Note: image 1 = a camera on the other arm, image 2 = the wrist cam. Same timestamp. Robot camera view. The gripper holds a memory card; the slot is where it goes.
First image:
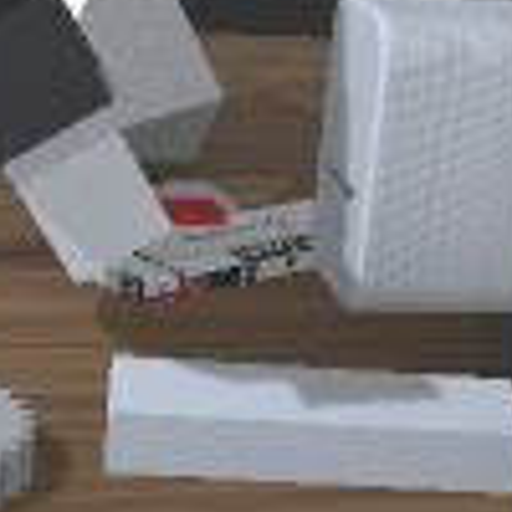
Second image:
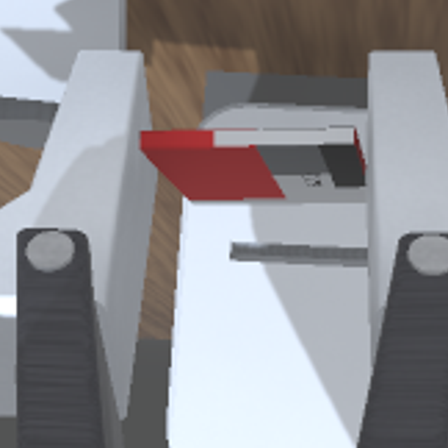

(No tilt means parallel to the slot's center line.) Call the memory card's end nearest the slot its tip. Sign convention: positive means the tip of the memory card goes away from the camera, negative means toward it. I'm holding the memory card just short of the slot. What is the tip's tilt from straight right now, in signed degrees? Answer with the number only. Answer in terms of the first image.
5

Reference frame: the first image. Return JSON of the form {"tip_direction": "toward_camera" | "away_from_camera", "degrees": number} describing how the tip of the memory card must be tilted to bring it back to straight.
{"tip_direction": "toward_camera", "degrees": 5}

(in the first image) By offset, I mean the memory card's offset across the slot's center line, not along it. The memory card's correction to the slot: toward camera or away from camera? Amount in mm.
Away from camera, 2.7 mm.

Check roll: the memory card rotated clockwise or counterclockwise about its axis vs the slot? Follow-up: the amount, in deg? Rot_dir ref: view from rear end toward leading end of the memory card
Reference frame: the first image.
counterclockwise, 3°

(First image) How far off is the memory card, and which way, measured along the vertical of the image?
5.2 mm toward the bottom

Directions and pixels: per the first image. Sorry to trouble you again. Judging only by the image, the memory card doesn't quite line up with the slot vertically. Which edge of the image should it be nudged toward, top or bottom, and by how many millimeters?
Top, 5.2 mm

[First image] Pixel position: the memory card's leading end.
(227, 202)

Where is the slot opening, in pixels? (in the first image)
(339, 179)

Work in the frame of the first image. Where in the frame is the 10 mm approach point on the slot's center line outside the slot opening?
(290, 178)

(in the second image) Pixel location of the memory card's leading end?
(282, 196)

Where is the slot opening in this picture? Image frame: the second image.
(313, 255)

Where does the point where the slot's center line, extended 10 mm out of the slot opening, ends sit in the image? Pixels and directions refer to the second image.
(312, 244)

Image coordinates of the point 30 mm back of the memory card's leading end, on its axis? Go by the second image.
(248, 142)

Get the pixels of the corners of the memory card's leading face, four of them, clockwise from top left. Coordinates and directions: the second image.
(193, 189), (372, 187), (372, 202), (192, 205)

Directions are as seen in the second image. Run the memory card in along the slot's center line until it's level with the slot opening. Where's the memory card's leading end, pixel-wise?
(287, 226)

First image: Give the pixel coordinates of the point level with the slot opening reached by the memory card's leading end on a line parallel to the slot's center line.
(341, 205)
